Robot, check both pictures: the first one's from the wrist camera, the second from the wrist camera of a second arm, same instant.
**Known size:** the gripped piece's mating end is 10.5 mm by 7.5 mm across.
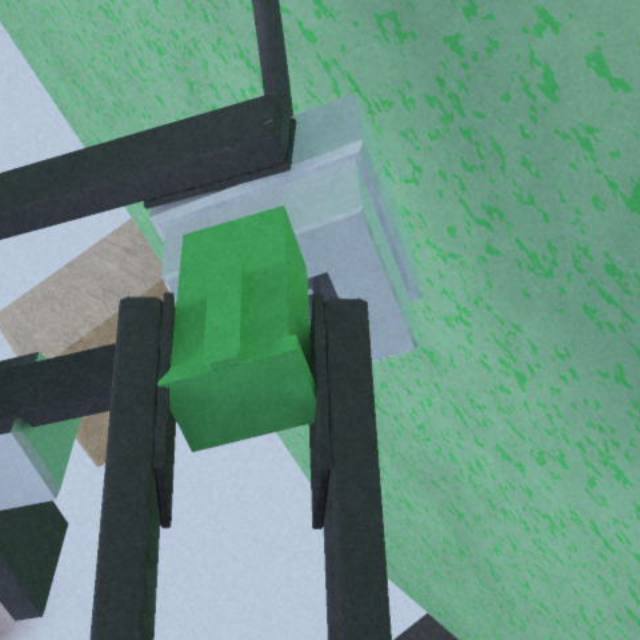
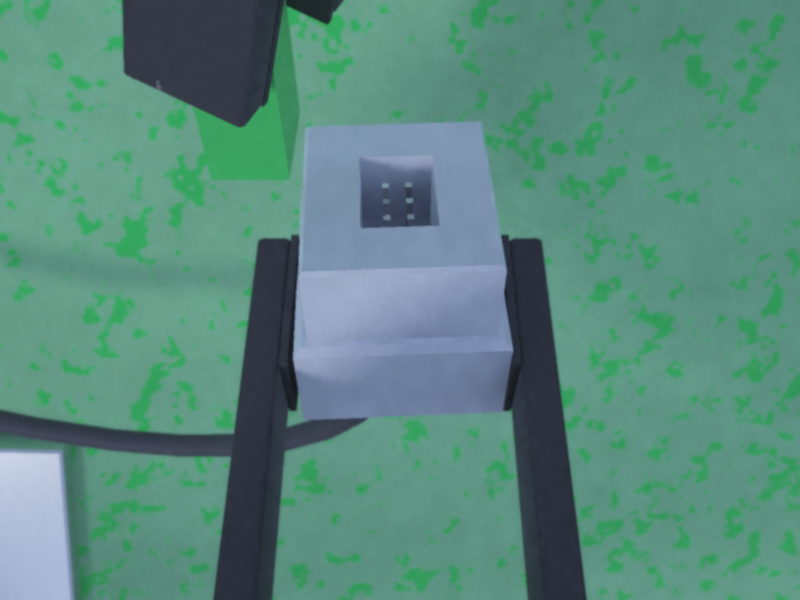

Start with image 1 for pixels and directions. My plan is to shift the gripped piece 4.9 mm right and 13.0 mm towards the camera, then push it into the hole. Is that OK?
No. That move goes the wrong way. Twist the gripped piece 4° counterclockwise, as seen from its tail end. Move the gripped piece 4.9 mm right and 13.0 mm away from the camera. Then push it straight in.
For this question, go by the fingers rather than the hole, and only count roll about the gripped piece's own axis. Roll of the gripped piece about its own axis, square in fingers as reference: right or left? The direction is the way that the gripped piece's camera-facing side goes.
left
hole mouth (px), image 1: [293, 315]
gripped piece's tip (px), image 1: [245, 249]
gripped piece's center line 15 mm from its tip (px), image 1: [243, 339]
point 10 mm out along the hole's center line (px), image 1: [295, 371]
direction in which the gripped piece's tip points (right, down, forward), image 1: [0.02, -0.64, 0.77]
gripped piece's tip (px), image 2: [257, 146]
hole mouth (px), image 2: [397, 190]
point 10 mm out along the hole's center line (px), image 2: [397, 112]
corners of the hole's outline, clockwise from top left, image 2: [359, 157], [432, 155], [439, 225], [360, 228]
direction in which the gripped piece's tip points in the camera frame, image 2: [0.01, 0.65, 0.76]
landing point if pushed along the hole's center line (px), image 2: [265, 194]
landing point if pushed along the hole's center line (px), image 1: [245, 215]
